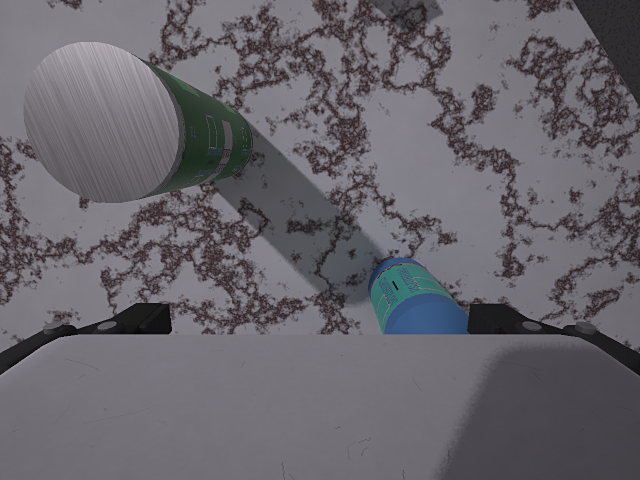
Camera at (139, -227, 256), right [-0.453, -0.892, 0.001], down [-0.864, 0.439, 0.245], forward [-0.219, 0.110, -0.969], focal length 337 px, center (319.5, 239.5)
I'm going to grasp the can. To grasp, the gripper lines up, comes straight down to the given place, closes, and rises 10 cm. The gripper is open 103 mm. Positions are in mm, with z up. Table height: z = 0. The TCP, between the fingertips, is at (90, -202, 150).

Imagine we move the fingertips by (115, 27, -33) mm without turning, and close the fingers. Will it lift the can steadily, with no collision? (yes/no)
no
